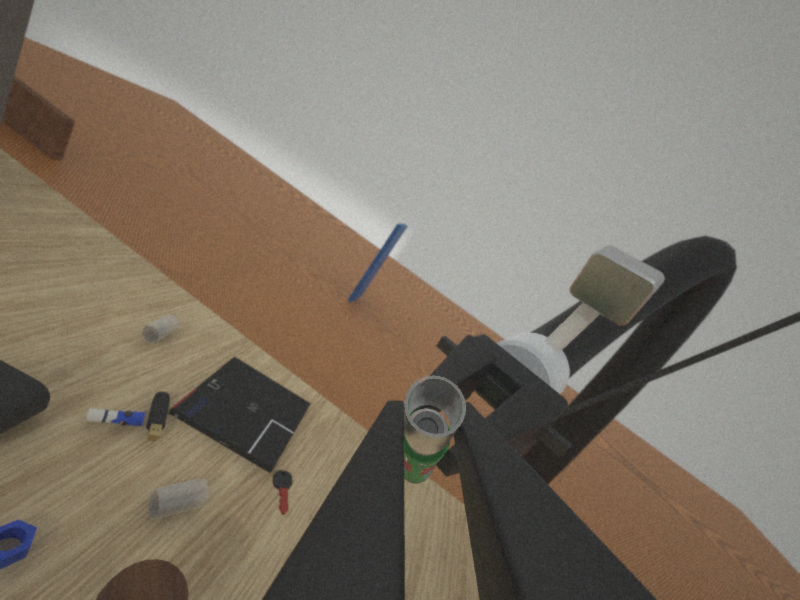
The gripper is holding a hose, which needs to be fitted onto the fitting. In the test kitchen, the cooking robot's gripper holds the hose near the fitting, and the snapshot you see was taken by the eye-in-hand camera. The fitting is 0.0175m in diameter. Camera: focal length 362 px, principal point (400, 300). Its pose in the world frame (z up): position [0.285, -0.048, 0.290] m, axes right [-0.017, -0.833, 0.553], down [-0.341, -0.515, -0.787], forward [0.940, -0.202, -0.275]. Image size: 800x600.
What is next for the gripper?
It's lined up and straight, so guide it straight on.

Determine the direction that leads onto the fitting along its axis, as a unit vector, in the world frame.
[0.63, -0.44, -0.64]

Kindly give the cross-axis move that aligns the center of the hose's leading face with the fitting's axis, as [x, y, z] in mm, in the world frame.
[-0.1, 0.1, -0.1]
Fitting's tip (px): (427, 428)
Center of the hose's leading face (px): (428, 427)
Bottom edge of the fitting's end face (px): (428, 445)
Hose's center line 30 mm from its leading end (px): (434, 408)
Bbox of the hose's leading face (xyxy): [403, 402, 452, 453]
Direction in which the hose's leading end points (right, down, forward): [0.00, 0.51, 0.86]
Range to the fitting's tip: 15.8 cm

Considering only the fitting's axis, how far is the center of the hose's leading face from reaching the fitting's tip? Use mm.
Can't tell exactly from nearly end-on: about 0 to 10 mm. A look from the side would help.
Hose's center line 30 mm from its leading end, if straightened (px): (434, 407)
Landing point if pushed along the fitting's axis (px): (427, 427)
